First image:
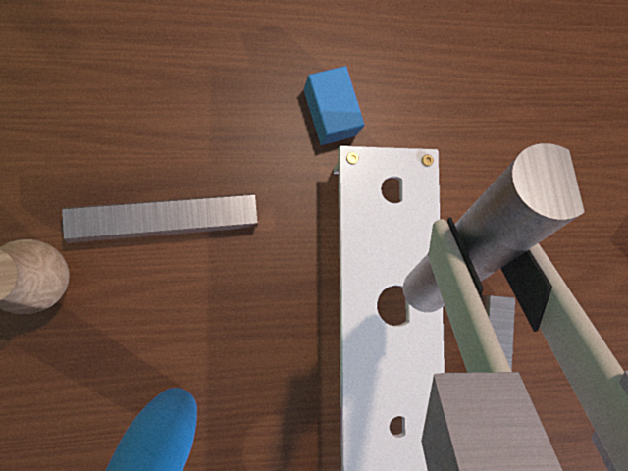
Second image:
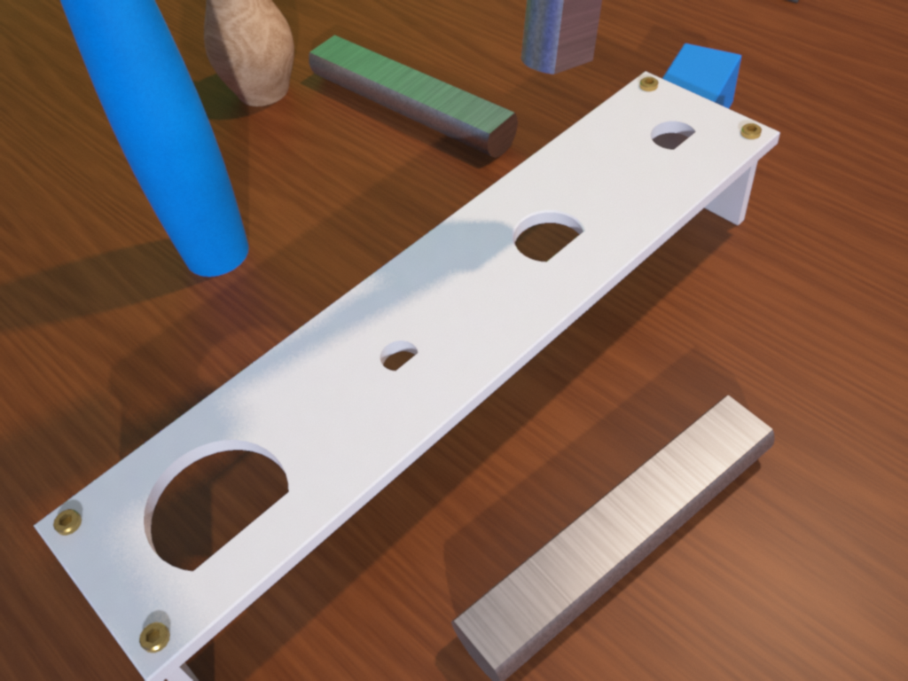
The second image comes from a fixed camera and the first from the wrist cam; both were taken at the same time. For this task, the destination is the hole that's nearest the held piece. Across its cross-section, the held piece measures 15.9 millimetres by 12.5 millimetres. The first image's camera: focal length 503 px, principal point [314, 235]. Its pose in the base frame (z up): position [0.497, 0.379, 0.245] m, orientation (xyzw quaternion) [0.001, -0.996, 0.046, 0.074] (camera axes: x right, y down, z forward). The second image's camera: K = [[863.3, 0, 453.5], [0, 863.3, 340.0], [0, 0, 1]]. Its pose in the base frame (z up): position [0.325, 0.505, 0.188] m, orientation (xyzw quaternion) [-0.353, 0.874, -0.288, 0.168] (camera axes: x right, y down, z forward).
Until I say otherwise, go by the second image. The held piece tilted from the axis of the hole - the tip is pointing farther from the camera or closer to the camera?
Closer
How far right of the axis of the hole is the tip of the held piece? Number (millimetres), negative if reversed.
2.2
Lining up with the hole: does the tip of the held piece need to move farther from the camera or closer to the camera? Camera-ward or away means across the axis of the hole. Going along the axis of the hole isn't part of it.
Closer
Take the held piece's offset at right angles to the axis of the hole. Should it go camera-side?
Yes.
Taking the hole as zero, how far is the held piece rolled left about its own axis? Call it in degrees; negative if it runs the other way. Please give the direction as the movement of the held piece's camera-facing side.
-0.5
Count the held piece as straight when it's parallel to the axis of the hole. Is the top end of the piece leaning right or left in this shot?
Right.
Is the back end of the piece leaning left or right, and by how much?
Right, 7.2°
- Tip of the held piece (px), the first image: [425, 289]
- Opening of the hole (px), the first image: [396, 305]
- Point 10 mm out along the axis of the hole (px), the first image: [404, 306]
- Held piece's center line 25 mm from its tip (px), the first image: [449, 269]
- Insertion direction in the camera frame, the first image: [-0.15, 0.09, 0.98]
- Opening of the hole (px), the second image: [548, 235]
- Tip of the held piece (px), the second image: [557, 60]
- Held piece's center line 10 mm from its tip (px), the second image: [563, 13]
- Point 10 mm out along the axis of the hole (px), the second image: [548, 205]
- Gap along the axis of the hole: 44.5 mm
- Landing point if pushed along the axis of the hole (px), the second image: [557, 212]
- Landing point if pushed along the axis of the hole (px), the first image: [387, 288]
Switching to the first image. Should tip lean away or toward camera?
toward
